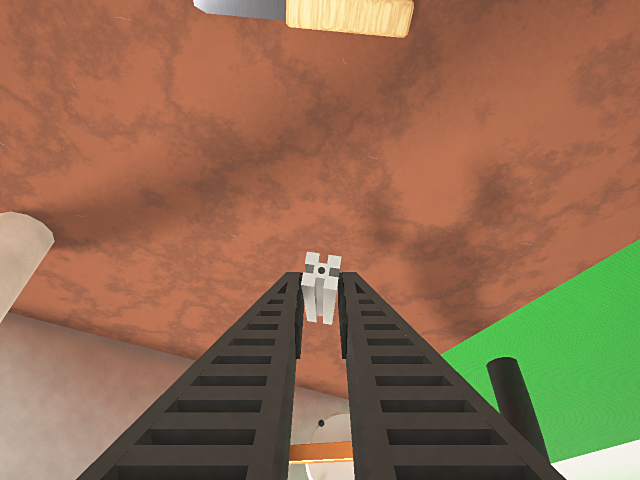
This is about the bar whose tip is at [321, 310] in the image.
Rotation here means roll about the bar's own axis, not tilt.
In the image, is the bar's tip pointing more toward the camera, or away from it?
Away
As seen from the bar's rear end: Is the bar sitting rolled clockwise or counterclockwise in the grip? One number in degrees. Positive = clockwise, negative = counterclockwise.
9
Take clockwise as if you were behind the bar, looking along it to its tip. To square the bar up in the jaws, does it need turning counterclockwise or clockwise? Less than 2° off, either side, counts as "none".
Counterclockwise
